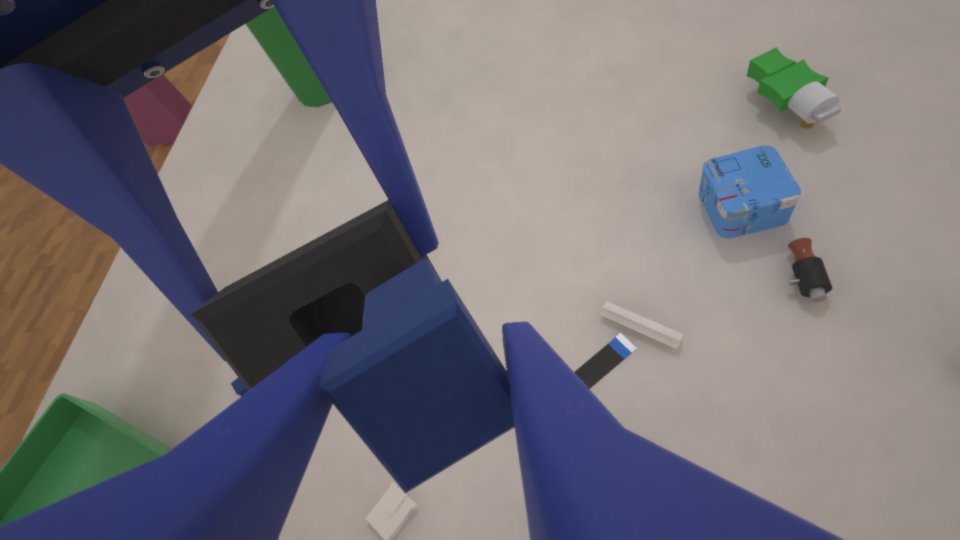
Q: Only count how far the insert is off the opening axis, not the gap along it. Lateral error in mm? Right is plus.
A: 12 mm
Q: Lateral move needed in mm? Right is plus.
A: -12 mm
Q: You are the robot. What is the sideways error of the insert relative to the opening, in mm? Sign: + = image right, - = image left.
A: +12 mm
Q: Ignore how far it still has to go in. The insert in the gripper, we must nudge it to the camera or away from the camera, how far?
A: Away from the camera, 11 mm.
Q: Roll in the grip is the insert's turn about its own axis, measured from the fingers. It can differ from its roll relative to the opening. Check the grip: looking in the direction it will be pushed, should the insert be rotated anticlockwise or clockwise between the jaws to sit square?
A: It should be rotated clockwise between the jaws.
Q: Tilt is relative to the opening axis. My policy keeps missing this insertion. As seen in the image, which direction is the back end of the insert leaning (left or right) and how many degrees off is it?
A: Right, 6 degrees
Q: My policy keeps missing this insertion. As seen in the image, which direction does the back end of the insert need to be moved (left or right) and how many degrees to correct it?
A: Left, 6 degrees
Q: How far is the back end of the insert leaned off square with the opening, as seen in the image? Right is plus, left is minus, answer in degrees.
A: 6°
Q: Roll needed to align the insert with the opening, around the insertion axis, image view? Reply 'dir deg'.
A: cw 2
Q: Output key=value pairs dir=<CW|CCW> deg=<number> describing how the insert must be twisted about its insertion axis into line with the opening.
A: dir=CW deg=2
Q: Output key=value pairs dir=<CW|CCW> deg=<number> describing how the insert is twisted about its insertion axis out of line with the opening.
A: dir=CCW deg=2
